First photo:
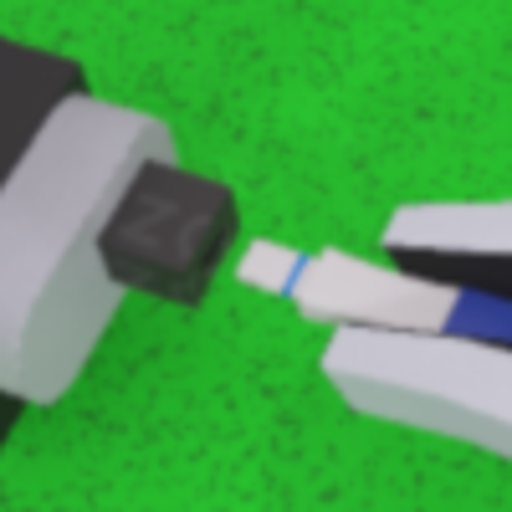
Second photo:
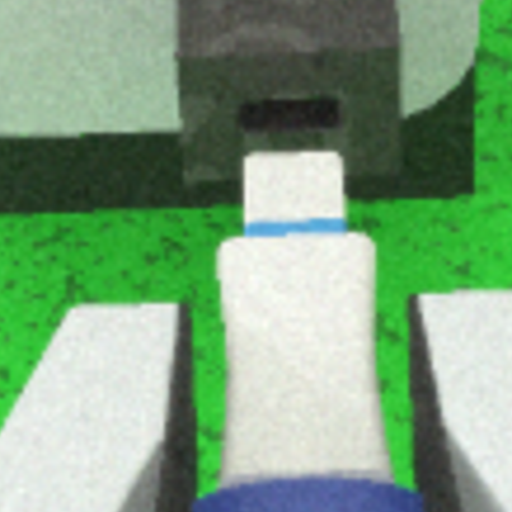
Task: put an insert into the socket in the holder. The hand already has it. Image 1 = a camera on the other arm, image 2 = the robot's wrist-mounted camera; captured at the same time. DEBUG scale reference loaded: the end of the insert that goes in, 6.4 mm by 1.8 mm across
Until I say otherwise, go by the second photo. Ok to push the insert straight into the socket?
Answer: Yes. It's lined up and straight, so push it straight in.
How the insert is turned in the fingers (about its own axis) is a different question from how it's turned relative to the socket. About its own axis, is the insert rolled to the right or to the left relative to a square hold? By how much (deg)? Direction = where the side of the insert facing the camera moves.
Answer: 0°
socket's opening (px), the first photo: [214, 248]
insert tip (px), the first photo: [247, 259]
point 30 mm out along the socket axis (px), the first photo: [412, 315]
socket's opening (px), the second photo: [290, 116]
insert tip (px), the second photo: [292, 163]
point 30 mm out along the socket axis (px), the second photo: [304, 440]
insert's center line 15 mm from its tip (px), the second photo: [299, 320]
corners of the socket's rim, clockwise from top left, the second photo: [237, 103], [342, 98], [343, 129], [239, 133]
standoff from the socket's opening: 5.2 mm
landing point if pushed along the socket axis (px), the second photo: [290, 116]
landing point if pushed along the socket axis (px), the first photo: [214, 248]
